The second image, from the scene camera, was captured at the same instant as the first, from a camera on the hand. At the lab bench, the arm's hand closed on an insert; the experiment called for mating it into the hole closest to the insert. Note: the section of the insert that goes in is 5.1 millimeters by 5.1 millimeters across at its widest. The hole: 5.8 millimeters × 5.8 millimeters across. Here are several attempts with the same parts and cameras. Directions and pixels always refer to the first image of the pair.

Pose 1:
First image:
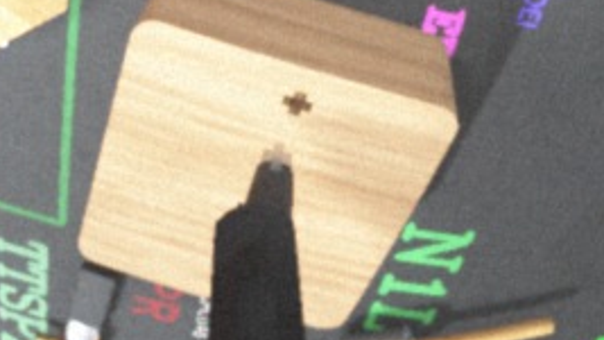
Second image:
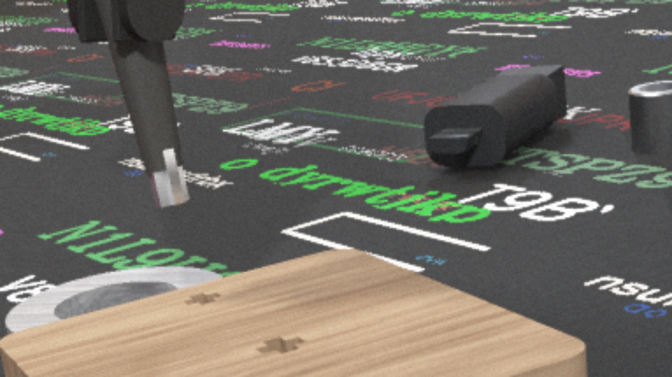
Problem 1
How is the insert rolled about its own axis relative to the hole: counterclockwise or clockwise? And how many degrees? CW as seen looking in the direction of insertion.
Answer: counterclockwise, 8°

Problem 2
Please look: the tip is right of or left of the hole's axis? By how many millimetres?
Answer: left, 2 mm

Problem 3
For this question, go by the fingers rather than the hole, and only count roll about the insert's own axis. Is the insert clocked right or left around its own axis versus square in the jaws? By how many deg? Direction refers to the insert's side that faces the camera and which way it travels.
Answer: right, 9°

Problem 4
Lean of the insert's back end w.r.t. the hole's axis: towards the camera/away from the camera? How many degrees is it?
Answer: towards, 8°
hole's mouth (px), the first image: [297, 103]
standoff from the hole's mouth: 16 mm

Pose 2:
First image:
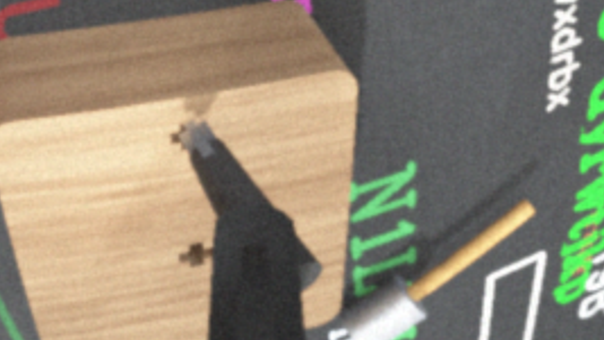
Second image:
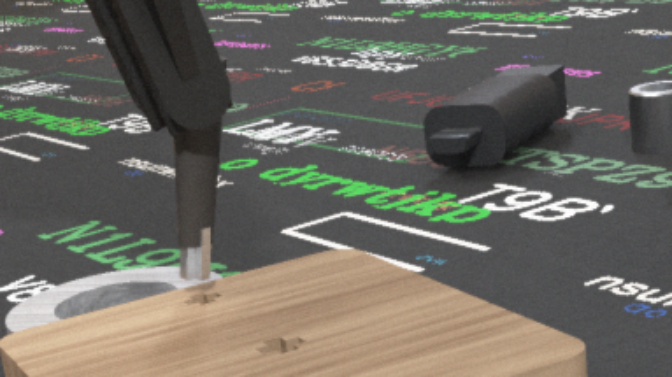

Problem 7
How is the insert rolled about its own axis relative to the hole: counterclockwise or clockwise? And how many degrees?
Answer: counterclockwise, 20°

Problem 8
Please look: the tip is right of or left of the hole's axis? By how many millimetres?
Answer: right, 1 mm

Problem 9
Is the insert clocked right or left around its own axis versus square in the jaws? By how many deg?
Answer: left, 21°

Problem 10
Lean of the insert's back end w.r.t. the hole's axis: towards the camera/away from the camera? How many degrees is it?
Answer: away, 6°
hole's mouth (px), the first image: [187, 136]
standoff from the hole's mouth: 3 mm

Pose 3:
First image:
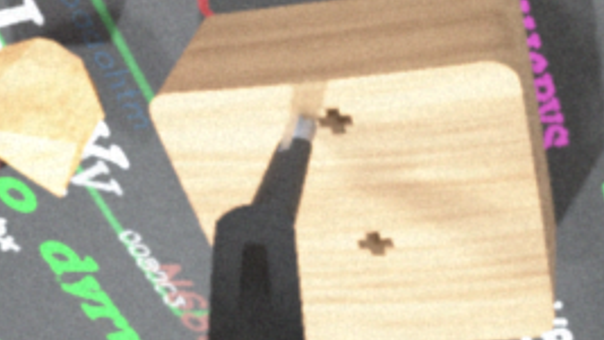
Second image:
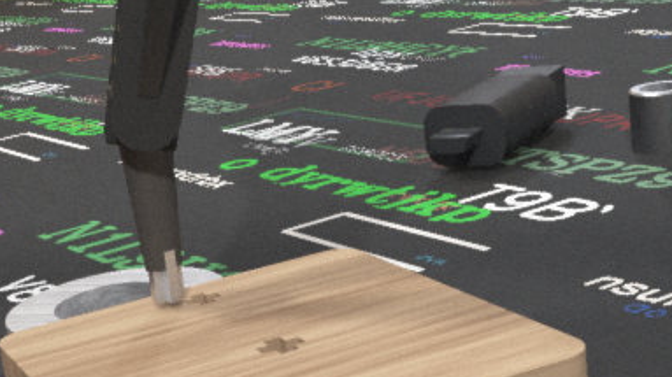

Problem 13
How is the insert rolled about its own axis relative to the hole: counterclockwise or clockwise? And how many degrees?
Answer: counterclockwise, 8°

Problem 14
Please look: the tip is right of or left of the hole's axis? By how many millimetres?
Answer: left, 5 mm

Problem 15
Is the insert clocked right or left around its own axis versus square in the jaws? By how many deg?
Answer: left, 25°

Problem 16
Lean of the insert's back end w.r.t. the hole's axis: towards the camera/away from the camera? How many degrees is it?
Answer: away, 2°
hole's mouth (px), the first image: [335, 121]
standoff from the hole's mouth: 1 mm

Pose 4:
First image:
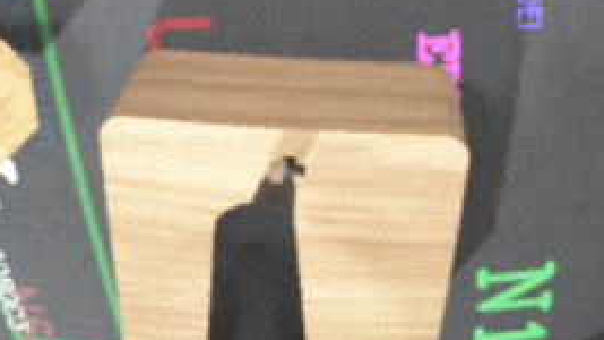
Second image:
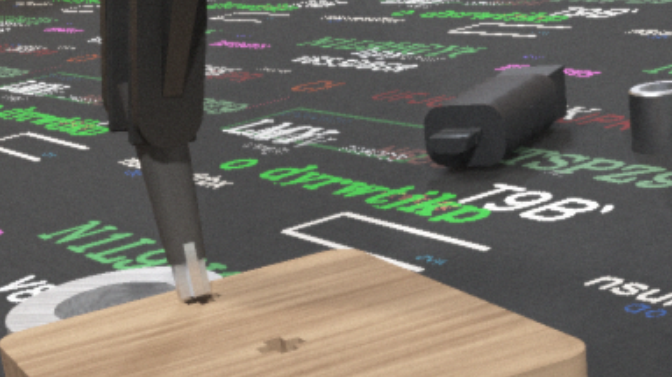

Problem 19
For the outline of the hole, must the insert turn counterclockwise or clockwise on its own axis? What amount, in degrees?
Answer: 0°

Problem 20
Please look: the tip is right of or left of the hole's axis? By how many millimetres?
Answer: left, 1 mm

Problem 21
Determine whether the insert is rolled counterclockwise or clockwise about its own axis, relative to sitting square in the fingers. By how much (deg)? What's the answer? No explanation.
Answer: 0°

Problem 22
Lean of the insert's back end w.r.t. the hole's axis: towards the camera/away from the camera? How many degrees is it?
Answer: towards, 9°
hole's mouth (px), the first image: [288, 169]
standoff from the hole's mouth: 1 mm

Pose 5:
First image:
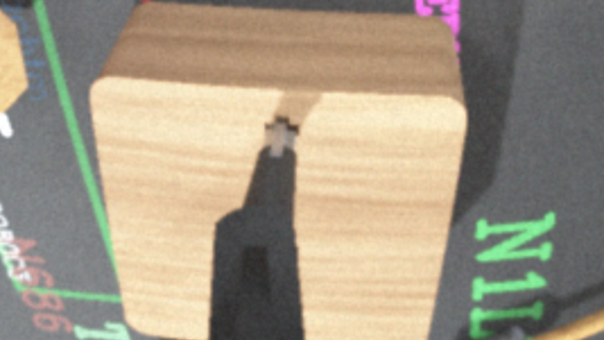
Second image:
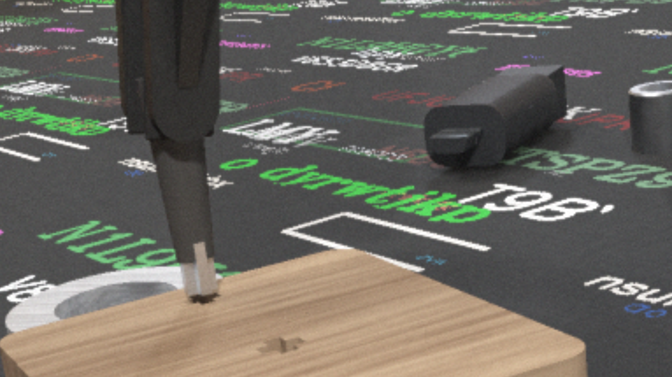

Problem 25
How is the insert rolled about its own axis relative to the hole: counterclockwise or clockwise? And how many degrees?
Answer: 0°

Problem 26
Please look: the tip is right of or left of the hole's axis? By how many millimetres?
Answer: 0 mm

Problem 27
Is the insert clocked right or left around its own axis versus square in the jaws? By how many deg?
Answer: 0°

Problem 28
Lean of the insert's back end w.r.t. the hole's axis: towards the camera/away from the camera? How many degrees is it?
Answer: 0°
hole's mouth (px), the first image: [282, 129]
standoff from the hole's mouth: 1 mm

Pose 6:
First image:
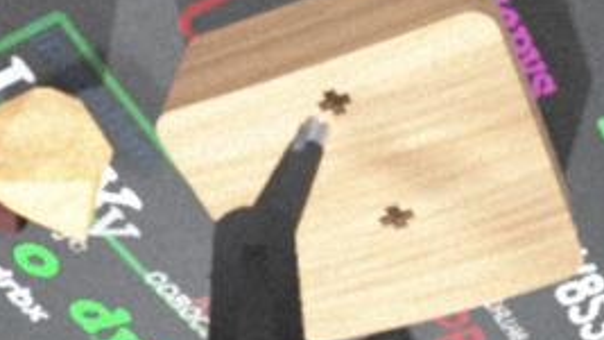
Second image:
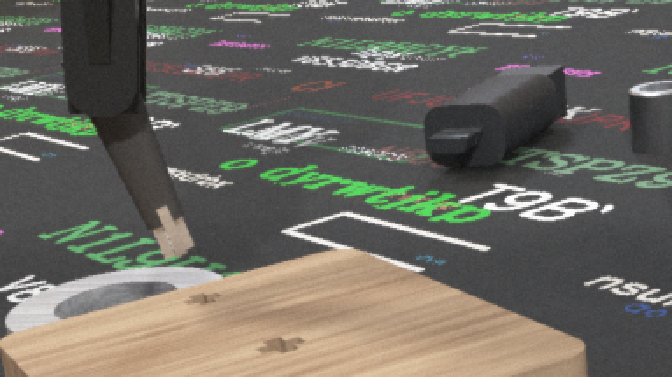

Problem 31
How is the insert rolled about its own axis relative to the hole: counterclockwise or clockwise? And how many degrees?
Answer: clockwise, 10°

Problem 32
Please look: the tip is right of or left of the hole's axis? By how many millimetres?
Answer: left, 3 mm

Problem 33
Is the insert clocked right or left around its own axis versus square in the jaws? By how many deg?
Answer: left, 15°

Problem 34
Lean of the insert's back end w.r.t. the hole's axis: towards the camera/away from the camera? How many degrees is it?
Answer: away, 6°
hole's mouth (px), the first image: [334, 102]
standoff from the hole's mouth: 8 mm
